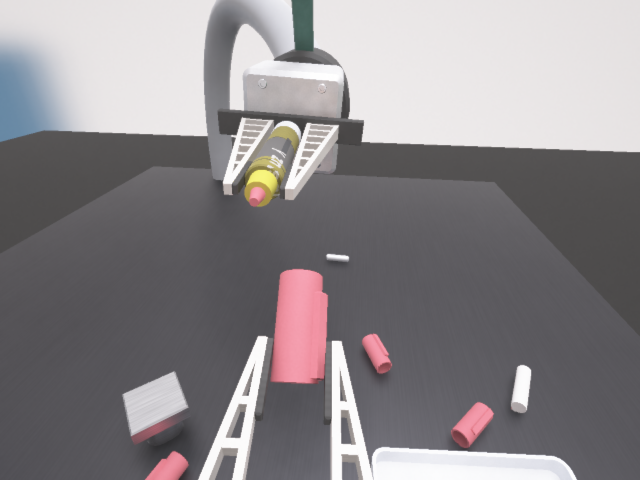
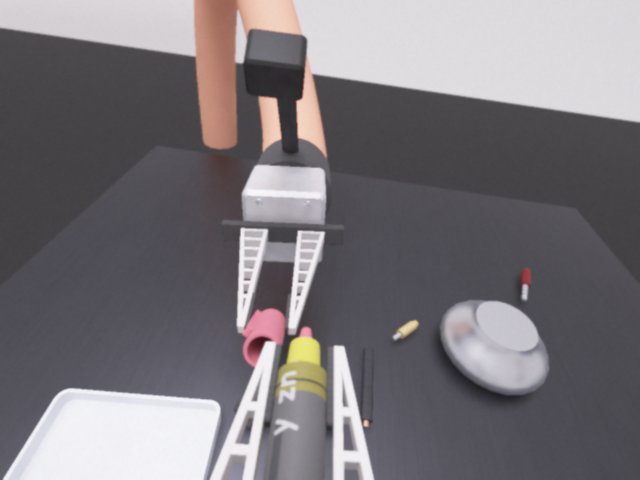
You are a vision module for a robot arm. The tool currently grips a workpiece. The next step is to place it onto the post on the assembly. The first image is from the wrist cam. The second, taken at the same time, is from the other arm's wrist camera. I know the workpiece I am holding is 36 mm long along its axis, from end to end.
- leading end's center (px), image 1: (301, 276)
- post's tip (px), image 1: (253, 202)
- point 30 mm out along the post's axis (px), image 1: (230, 250)
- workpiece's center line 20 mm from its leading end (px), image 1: (297, 331)
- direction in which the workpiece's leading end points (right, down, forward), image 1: [0.04, -0.91, 0.41]
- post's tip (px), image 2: (306, 330)
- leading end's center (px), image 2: (262, 350)
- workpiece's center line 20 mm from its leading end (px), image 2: (267, 334)
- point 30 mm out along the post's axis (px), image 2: (311, 272)
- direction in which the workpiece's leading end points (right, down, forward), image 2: [0.04, 0.07, -1.00]
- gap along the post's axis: 7 mm
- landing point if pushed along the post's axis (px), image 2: (258, 366)
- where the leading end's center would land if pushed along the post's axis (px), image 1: (303, 264)
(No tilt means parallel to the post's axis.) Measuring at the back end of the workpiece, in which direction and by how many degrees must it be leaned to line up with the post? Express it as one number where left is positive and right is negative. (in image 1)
+10°
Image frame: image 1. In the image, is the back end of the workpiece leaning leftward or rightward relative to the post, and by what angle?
Rightward, 10°
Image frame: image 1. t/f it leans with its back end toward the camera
false
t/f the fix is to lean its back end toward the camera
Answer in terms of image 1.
true
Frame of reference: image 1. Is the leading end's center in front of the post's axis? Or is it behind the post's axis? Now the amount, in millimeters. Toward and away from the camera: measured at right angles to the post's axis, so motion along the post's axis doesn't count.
behind, 20 mm
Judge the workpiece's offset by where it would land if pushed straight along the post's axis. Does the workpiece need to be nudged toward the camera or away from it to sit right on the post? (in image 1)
Toward it
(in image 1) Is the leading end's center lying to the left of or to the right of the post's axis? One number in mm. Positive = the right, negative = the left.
+24
